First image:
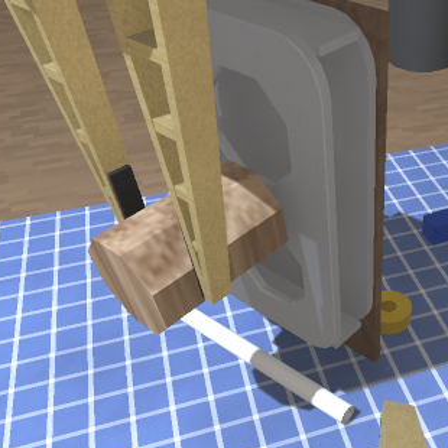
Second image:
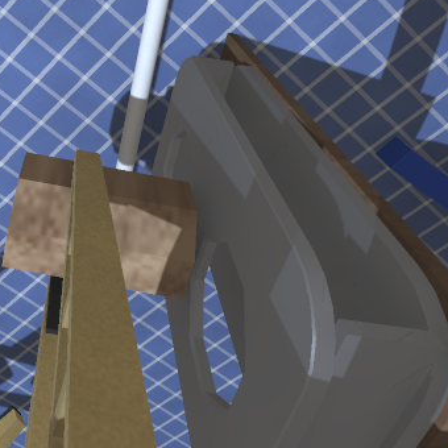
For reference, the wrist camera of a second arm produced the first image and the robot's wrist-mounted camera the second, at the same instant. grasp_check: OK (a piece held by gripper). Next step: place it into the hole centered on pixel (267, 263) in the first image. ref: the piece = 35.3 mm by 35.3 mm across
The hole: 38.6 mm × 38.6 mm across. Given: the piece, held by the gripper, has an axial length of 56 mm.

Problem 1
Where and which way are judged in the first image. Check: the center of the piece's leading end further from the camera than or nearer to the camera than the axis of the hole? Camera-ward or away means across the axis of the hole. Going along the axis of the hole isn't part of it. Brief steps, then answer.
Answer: The first image: tip at x=252, y=207, hole at x=267, y=263
The second image: tip at x=179, y=238, hole at x=175, y=181
Let g be the gap along the axis, d the offset away from the first image's camera, and s the offset downward in the first image
s ≈ -21.1 mm
In the first image it looks -7.6 mm out along the axis: 0.87 g + 0.49 d + 0.02 s = -7.6
In the second image it looks 18.4 mm across the axis (down is positive): -0.99 d + 0.14 s = 18.4
Solving: g = 3.9 mm, d = -21.6 mm
Final answer: Nearer
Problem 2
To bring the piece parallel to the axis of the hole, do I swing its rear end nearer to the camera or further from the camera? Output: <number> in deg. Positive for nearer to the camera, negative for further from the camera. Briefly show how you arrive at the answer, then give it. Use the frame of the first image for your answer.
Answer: If it were straight, the piece would be seen about 59° from end-on
It's seen about 61° from end-on
Its rear end leans 61 - 59 = 2° further from the camera, so its tip points nearer to the camera
Final answer: 2
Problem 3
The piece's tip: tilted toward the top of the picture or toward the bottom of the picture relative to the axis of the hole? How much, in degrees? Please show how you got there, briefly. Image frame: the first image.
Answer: Tip at x=252, y=207
50 mm back along its center line: x=141, y=279
If it were straight, that would be at x=141, y=276
The difference has a component of 2.5 px toward the bottom of the picture
At about 3.17 px/mm, that's 2.5 / 3.17 = 0.8 mm
Its rear end leans asin(0.8 / 50) = 1° that way, so its tip points toward the top of the picture
Final answer: Up, 1°
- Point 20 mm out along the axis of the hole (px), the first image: x=232, y=288
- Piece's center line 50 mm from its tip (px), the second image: x=32, y=211
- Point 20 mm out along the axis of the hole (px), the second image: x=126, y=173
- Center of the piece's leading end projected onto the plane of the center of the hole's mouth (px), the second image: x=190, y=240
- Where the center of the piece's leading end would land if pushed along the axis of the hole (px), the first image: x=259, y=203
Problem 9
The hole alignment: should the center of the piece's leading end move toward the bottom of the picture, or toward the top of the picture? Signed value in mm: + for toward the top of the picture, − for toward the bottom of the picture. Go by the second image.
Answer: 19.7
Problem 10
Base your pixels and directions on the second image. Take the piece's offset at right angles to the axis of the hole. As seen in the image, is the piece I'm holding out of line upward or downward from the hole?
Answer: downward
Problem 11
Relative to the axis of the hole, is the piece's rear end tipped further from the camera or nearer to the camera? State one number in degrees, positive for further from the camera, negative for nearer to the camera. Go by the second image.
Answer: 1
